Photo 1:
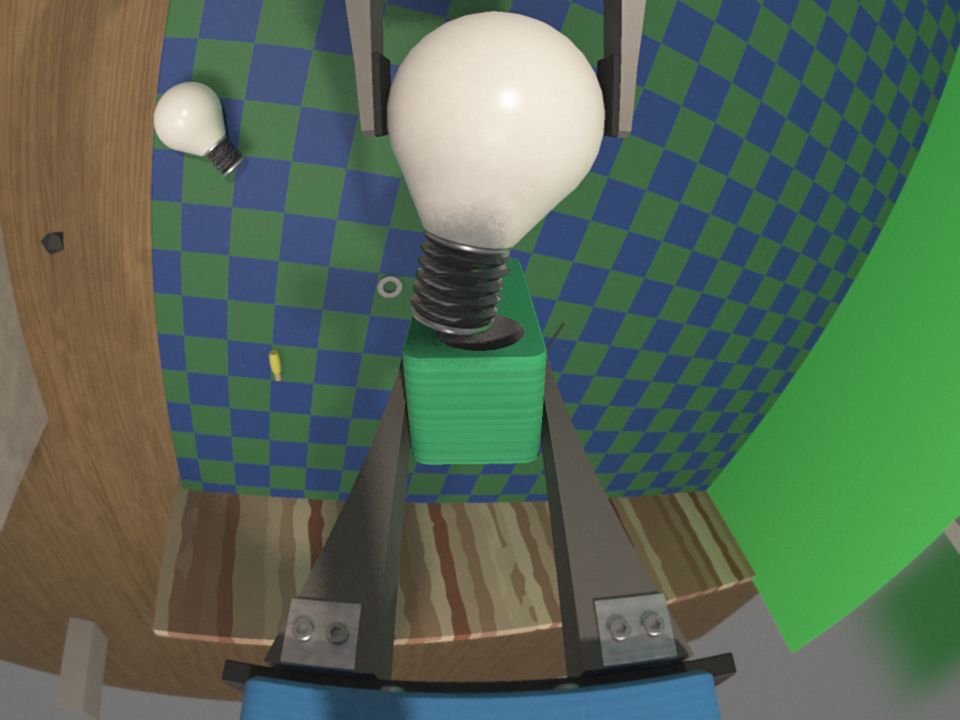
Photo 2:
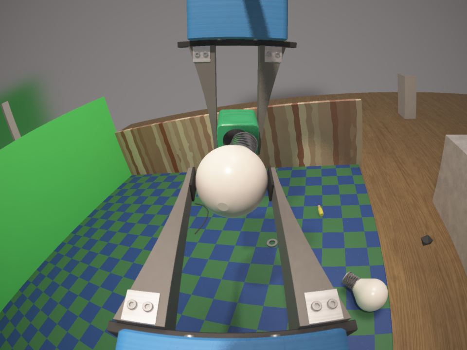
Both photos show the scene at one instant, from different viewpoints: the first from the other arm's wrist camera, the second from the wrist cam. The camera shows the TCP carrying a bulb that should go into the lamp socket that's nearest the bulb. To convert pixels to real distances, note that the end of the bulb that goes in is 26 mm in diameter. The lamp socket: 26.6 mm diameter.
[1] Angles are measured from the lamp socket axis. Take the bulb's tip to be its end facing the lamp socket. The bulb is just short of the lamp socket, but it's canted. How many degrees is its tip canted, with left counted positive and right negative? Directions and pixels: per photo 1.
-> +13°
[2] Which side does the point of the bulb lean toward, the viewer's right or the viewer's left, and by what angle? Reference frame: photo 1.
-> The viewer's left, 13°
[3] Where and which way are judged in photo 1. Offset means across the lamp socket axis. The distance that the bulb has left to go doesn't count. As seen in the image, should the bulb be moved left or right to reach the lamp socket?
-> Right
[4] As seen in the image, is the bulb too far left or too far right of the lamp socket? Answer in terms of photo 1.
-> Too far left
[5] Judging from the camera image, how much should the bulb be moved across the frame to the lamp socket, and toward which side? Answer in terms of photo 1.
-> 8.4 mm toward the right
